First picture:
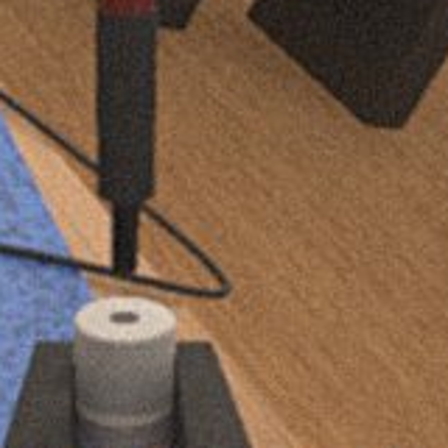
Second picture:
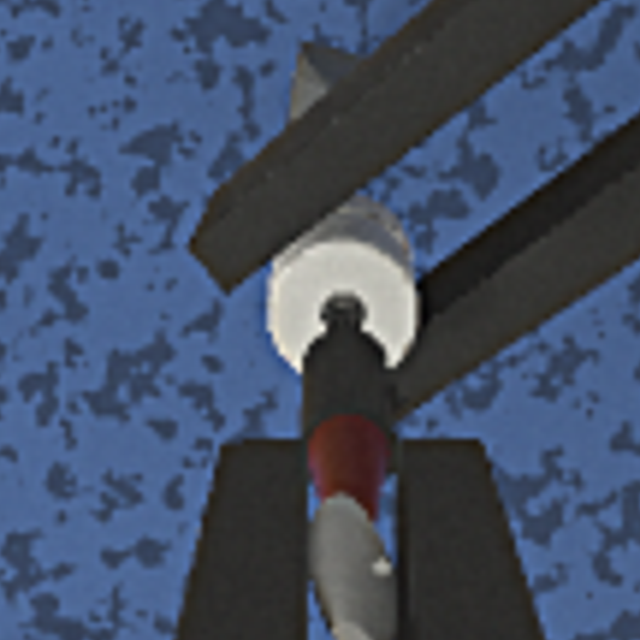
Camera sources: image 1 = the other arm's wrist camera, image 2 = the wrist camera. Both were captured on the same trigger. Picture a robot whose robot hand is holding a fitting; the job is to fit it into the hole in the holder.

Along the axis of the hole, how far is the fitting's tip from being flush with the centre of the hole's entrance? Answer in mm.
8.0 mm
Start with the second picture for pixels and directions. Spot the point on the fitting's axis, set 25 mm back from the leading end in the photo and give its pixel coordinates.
(347, 412)
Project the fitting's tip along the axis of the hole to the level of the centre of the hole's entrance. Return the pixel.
(343, 314)
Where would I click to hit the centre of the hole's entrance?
(343, 314)
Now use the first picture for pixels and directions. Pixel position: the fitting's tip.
(124, 268)
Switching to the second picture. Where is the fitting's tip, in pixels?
(344, 336)
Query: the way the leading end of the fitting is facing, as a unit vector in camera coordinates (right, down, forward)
[0.02, -0.35, 0.94]
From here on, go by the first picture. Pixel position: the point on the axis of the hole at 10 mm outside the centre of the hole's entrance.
(125, 255)
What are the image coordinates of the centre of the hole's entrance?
(124, 317)
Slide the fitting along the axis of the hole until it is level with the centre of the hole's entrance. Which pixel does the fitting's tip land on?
(124, 317)
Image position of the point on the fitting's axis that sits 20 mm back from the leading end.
(125, 133)
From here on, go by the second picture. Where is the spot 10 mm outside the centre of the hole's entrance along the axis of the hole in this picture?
(344, 341)
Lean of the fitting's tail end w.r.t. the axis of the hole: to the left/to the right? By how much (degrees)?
0.0°
